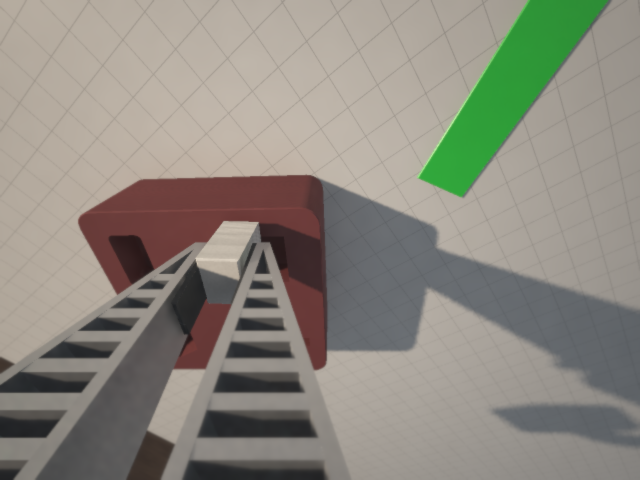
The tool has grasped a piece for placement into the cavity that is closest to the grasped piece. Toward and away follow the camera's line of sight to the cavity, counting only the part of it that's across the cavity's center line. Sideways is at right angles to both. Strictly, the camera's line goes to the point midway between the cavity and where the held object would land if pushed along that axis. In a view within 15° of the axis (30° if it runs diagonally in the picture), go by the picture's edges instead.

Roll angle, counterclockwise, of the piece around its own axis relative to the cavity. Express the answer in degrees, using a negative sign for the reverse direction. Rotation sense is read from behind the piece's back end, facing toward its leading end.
-2
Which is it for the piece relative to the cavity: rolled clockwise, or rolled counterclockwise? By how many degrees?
clockwise, 2 degrees
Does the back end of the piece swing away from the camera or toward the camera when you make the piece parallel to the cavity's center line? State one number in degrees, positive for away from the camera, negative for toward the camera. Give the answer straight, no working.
1
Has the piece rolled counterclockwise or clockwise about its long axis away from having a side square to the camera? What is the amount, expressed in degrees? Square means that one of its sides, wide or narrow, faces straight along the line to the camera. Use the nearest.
counterclockwise, 31 degrees
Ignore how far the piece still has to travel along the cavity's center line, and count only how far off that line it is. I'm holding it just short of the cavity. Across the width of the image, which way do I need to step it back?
To the right.
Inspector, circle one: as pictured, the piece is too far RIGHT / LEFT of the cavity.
Left
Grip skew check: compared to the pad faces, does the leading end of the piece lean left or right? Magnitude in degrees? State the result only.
right, 3 degrees
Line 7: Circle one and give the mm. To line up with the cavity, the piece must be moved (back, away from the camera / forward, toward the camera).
Back, away from the camera, 7.6 mm
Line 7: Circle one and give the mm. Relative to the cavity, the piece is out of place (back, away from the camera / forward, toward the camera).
Forward, toward the camera, 7.6 mm
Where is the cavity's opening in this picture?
(265, 260)
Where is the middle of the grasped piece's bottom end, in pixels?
(244, 241)
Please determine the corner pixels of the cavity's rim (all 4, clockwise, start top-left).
(238, 237), (283, 236), (289, 281), (248, 282)
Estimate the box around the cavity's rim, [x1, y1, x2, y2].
[238, 236, 289, 282]
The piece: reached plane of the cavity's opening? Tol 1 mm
no
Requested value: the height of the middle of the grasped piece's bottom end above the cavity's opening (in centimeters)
0.32 cm
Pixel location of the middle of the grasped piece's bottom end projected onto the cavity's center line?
(263, 265)
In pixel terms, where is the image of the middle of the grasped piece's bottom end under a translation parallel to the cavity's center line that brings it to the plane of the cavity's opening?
(246, 237)
